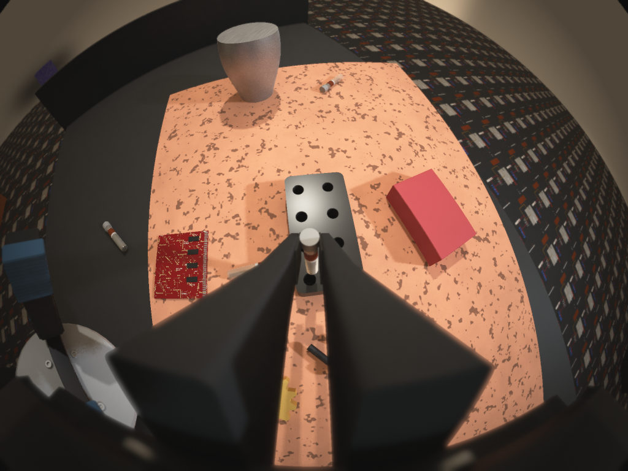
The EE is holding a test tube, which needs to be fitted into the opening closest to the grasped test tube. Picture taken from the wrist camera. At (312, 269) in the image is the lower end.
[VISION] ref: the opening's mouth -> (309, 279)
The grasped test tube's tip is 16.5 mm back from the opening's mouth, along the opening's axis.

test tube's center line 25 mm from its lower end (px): (311, 257)
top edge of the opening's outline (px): (309, 273)
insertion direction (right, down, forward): [-0.04, 0.35, 0.93]
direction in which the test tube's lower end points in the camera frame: [0.02, 0.44, 0.90]
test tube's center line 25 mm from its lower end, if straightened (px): (313, 261)
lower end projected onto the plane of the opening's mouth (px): (311, 273)
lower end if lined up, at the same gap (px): (310, 275)

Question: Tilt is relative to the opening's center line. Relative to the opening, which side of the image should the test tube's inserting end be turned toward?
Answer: Left

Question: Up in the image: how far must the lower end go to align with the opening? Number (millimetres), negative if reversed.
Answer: -5

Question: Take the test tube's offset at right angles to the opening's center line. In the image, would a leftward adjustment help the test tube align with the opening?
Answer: Yes

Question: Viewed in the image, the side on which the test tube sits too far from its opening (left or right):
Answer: Right

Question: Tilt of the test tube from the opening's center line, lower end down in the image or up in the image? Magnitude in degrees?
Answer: 5 degrees down
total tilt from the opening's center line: 6 degrees
